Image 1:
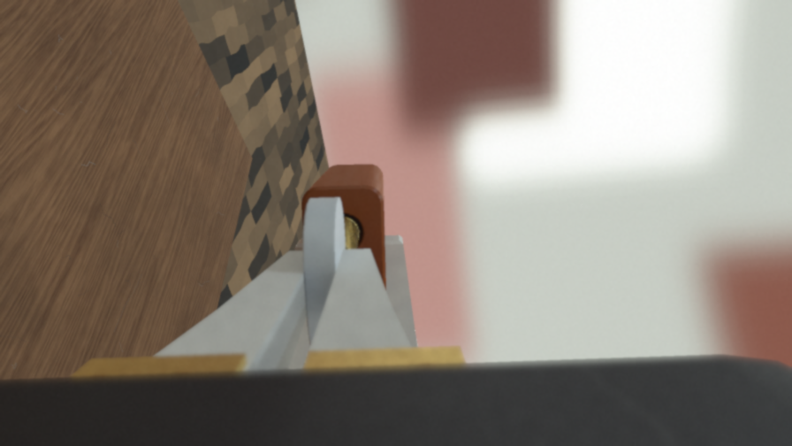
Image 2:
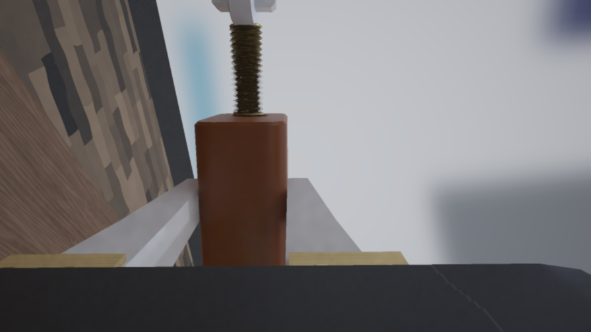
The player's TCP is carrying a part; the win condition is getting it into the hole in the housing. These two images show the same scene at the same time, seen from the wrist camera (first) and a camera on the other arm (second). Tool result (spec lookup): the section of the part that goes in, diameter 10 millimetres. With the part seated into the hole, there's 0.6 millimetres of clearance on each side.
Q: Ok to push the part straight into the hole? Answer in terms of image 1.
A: Yes. It's lined up and straight, so slide it straight in.
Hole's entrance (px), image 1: (343, 232)
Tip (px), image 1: (342, 232)
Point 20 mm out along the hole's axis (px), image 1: (337, 252)
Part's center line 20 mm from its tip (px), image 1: (335, 252)
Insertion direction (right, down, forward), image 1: [-0.03, -0.22, 0.97]
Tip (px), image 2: (248, 115)
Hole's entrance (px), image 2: (249, 115)
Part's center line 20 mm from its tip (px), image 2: (246, 47)
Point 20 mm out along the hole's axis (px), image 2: (247, 48)
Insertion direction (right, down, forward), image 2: [0.00, 0.98, 0.20]
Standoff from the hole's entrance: 0.2 mm
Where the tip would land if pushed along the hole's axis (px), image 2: (248, 115)
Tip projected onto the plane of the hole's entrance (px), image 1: (342, 232)
